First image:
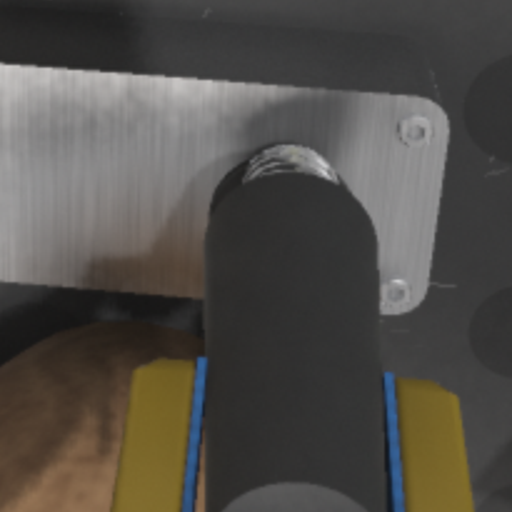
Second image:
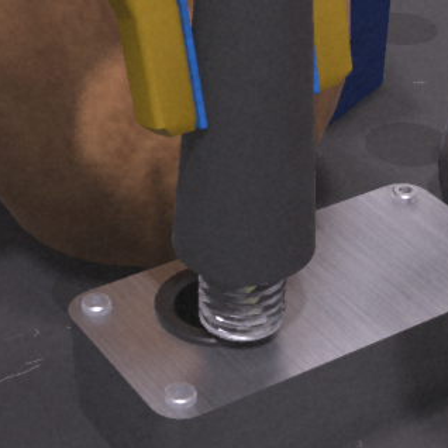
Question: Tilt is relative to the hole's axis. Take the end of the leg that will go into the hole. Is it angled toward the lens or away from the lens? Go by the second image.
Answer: Away from the lens

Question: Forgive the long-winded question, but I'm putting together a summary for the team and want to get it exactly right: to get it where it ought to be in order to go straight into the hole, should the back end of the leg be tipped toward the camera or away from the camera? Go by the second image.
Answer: Away

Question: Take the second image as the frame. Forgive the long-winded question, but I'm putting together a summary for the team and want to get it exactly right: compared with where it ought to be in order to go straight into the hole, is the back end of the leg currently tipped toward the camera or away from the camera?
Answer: Toward

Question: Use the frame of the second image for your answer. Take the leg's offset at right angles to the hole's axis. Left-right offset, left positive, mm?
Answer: -4.0 mm

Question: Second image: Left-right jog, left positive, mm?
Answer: 4.0 mm

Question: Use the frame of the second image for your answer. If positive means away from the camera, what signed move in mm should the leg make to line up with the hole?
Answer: +7.0 mm

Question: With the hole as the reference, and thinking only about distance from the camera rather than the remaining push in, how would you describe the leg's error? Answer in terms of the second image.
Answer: Closer to the camera than the target
